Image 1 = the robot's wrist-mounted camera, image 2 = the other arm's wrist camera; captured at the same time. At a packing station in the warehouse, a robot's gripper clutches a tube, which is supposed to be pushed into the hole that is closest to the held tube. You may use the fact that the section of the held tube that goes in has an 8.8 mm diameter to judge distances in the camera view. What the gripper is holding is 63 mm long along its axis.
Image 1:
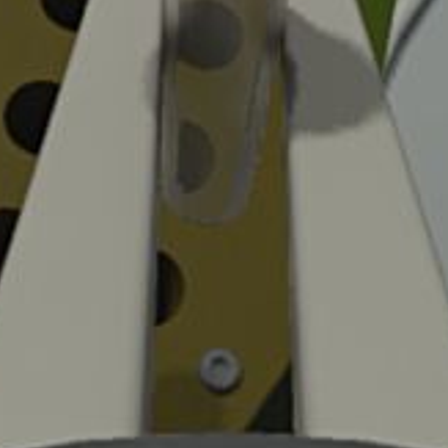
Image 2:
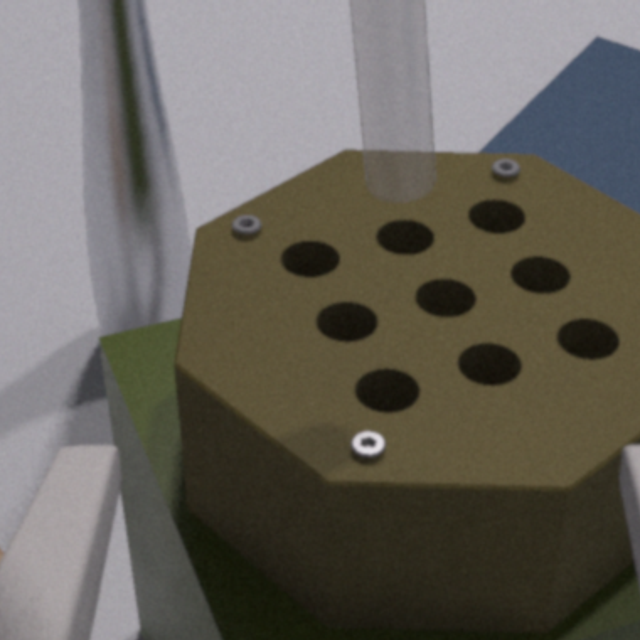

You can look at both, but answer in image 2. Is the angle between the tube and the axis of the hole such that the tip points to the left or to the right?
right
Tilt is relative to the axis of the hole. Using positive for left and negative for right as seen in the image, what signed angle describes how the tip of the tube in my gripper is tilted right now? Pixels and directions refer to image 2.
-6°
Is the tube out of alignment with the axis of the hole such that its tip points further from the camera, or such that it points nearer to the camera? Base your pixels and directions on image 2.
nearer
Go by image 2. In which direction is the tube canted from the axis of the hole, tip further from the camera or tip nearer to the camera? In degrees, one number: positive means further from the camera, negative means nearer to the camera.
-8
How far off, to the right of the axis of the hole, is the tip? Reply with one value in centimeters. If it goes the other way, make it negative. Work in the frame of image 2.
0.08
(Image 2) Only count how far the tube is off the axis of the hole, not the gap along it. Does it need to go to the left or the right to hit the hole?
left
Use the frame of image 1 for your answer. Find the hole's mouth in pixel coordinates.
(144, 286)
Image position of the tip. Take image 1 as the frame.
(206, 183)
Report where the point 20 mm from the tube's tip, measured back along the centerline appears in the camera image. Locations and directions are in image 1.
(214, 109)
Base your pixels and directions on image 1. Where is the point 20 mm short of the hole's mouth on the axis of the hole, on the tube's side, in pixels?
(177, 236)
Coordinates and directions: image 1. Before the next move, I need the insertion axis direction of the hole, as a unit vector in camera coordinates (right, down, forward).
[-0.21, 0.41, 0.89]
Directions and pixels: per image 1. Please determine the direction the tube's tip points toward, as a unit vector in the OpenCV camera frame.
[-0.04, 0.42, 0.91]
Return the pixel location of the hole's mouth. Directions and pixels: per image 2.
(387, 390)
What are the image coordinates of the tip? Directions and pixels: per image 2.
(401, 187)
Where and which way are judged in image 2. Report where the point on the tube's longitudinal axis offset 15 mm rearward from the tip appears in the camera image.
(393, 74)
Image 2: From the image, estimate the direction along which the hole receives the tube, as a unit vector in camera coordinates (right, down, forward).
[-0.02, 0.70, 0.71]
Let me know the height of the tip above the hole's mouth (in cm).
3.42 cm
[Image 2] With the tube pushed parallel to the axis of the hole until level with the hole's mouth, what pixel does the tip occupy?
(393, 387)
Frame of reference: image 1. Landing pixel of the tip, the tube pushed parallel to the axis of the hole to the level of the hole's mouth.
(144, 277)
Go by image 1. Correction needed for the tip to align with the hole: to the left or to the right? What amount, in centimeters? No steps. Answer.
0.00 cm
